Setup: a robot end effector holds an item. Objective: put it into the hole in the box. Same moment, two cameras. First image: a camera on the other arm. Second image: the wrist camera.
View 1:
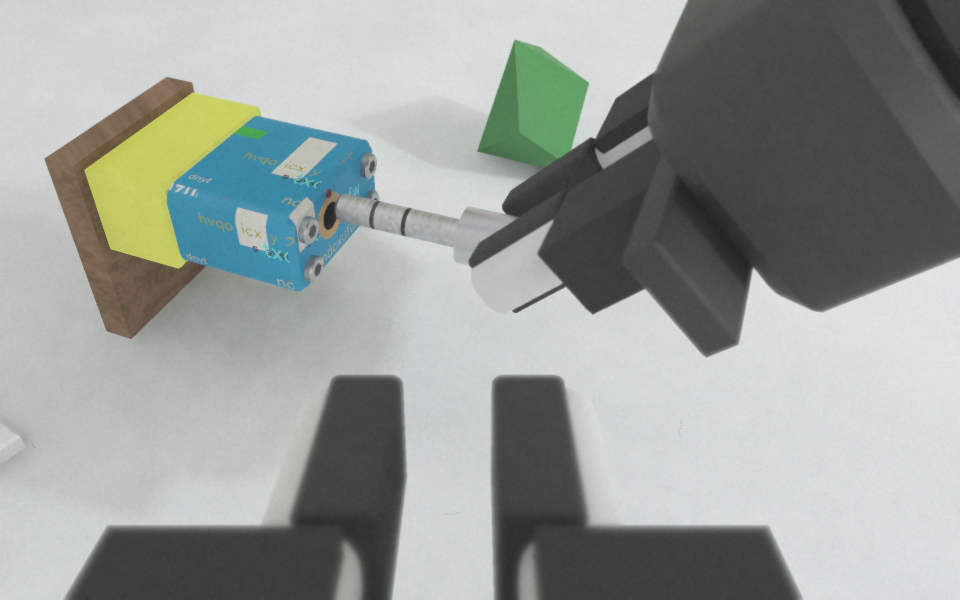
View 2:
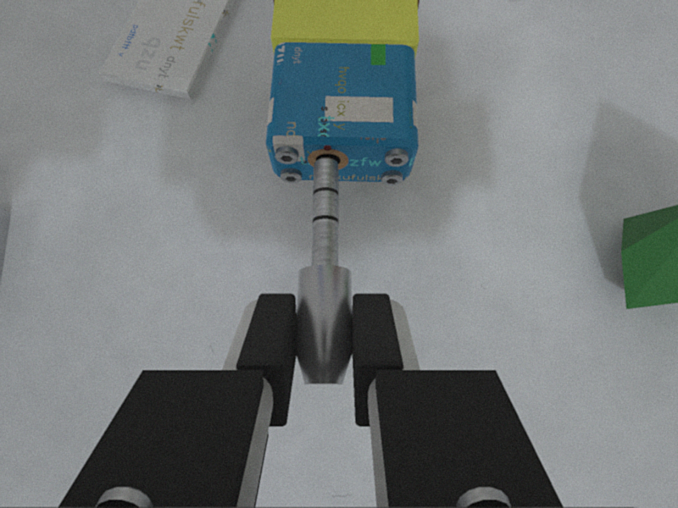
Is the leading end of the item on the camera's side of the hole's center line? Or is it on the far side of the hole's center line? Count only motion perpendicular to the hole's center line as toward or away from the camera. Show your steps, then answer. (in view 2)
View 2: tip at [326, 162], hole at [328, 160]
View 1: tip at [338, 206], hole at [330, 215]
Let g be the gap along the axis, d the offset away from view 2's camera, and s the offset to the right in view 2
s ≈ -0.5 mm
In view 2 it looks 0.5 mm out along the axis: 0.85 g + 0.52 d = 0.5
In view 1 it looks -2.5 mm across the axis (down is positive): 0.8 d - 0.6 s = -2.5
Solving: g = 2.7 mm, d = -3.5 mm
=> camera's side

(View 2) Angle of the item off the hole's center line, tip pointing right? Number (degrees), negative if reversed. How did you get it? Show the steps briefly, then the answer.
Tip at [326, 162]
50 mm back along its center line: [323, 360]
If it were straight, that would be at [317, 360]
The difference has a component of 6.0 px right
At about 4.56 px/mm, that's 6.0 / 4.56 = 1.3 mm
Its tail end leans asin(1.3 / 50) = 1° that way, so its tip points left
=> -1

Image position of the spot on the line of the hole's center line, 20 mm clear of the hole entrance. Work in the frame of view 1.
[410, 235]

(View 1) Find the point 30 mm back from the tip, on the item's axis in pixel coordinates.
[463, 234]

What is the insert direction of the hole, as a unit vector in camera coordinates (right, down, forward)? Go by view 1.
[-0.93, -0.25, 0.27]

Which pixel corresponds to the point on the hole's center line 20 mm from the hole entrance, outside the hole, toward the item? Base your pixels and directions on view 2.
[325, 229]

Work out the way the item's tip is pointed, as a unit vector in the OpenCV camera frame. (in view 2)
[0.00, -0.94, 0.34]

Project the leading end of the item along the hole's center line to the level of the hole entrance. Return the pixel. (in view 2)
[326, 153]

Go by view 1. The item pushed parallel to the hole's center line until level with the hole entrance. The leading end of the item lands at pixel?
[328, 203]

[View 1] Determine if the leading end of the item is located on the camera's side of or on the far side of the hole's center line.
camera's side

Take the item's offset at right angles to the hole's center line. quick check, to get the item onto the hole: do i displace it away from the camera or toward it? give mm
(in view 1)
away from the camera, 2.4 mm
